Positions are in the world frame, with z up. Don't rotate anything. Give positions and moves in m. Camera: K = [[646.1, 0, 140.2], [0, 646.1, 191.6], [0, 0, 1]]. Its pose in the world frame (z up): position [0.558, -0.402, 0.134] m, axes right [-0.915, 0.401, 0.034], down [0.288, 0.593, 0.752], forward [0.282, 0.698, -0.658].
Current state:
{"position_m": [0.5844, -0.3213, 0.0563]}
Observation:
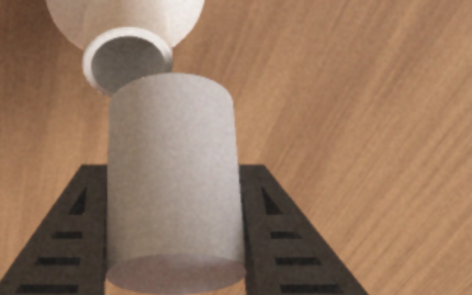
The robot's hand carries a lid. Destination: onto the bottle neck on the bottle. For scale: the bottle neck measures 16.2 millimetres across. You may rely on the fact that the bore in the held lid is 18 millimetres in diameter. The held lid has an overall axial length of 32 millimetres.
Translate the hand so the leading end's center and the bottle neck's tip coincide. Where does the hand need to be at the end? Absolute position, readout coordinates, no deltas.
[0.5885, -0.3307, 0.0530]

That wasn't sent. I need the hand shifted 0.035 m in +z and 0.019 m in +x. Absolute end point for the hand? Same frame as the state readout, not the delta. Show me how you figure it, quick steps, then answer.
Now at [0.5844, -0.3213, 0.0563]
Move by [0.0190, 0.0000, 0.0350]
x: 0.5844 + 0.0190 = 0.6034
y: -0.3213 + 0.0000 = -0.3213
z: 0.0563 + 0.0350 = 0.0913
Final answer: [0.6034, -0.3213, 0.0913]
